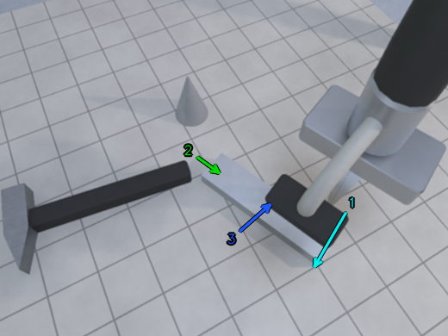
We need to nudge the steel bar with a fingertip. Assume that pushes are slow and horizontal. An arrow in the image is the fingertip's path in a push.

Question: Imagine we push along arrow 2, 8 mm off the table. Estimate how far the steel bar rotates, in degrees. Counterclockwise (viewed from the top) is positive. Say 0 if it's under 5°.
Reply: 0
